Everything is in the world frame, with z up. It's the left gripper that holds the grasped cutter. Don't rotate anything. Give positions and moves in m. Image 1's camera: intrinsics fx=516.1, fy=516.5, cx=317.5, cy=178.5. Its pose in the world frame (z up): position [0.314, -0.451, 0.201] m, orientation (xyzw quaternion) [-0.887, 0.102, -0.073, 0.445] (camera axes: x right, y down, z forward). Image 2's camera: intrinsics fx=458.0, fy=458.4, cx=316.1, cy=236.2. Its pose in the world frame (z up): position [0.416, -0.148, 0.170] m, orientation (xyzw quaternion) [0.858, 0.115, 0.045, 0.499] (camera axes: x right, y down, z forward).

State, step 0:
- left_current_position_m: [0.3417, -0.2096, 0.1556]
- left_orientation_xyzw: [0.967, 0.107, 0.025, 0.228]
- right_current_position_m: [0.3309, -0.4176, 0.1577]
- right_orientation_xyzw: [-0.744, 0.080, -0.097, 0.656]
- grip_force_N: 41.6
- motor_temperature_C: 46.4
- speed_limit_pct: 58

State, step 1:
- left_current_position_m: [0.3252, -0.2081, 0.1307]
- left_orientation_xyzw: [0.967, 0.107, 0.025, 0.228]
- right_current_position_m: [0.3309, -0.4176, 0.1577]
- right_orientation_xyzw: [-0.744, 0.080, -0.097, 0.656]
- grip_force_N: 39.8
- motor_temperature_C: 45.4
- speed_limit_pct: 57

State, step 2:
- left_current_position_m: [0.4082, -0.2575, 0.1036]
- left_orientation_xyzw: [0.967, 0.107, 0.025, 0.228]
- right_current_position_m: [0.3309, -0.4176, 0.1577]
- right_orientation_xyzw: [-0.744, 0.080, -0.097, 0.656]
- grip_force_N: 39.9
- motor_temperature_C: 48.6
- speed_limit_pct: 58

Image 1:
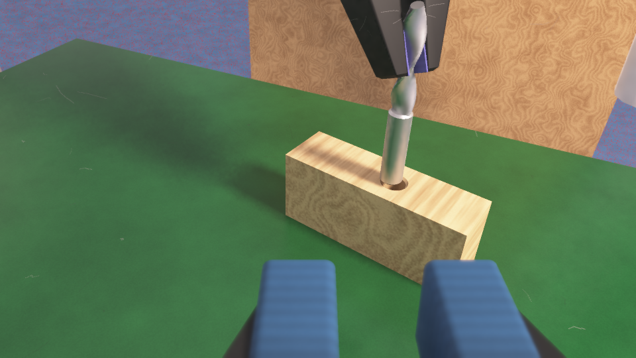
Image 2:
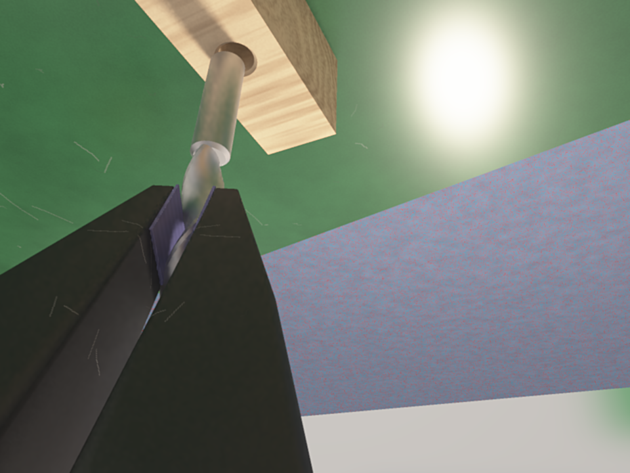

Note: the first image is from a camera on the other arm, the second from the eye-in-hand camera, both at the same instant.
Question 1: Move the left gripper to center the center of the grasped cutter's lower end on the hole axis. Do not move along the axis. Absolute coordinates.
[0.4105, -0.2572, 0.1036]
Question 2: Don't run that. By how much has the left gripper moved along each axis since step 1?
[0.0830, -0.0494, -0.0271]
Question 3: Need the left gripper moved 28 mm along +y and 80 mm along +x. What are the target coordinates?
[0.4882, -0.2295, 0.1036]
